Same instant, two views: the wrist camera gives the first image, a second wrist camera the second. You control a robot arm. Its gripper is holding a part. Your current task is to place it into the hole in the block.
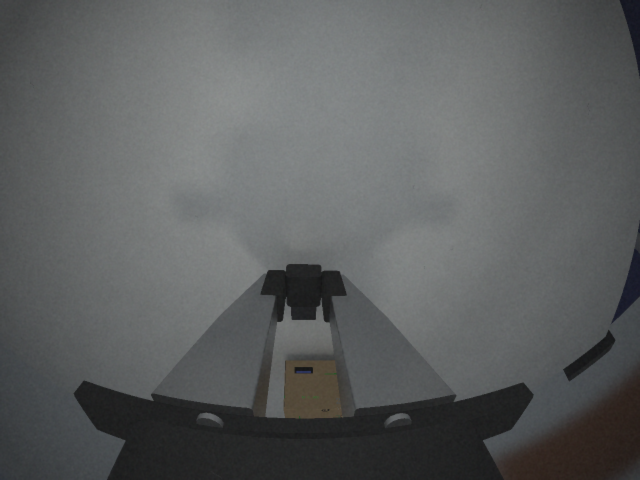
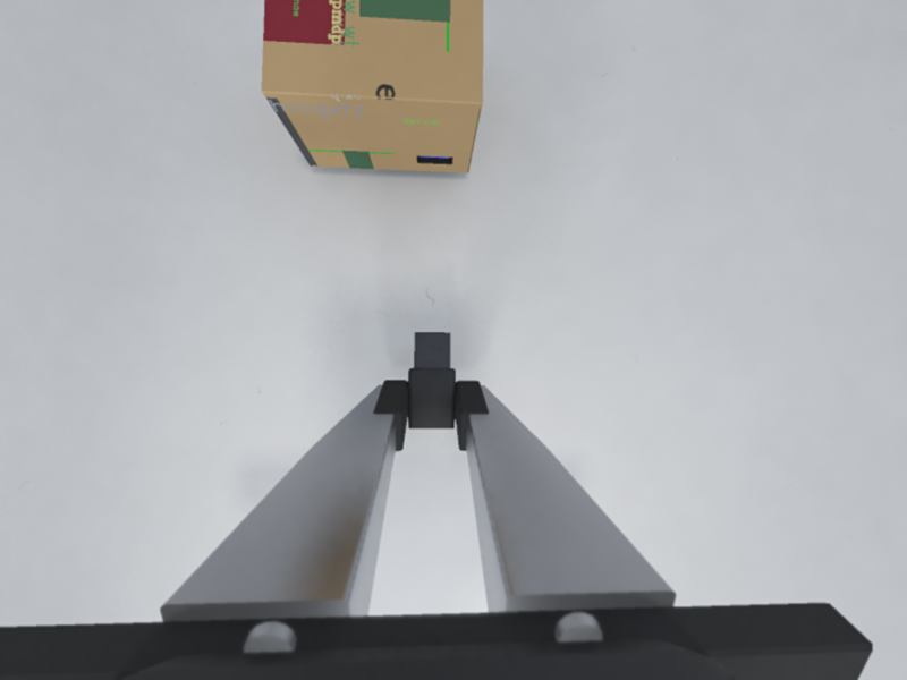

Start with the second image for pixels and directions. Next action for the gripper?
It's lined up and straight, so push it straight in.
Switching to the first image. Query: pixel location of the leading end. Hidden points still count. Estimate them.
(303, 316)
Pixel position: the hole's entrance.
(303, 370)
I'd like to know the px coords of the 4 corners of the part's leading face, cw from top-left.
(291, 313), (315, 313), (315, 320), (291, 320)
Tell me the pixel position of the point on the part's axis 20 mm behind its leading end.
(303, 289)
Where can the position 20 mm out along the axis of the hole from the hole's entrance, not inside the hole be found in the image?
(303, 355)
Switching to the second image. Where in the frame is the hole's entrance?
(434, 160)
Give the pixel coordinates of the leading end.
(432, 332)
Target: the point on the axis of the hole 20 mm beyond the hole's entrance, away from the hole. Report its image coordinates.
(434, 217)
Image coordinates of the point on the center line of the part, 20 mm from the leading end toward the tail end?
(431, 392)
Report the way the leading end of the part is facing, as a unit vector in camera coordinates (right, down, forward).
[0.01, -1.00, 0.05]
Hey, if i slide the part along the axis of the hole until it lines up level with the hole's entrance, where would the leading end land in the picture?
(434, 160)
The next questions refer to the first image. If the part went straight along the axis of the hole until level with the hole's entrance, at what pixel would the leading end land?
(303, 370)
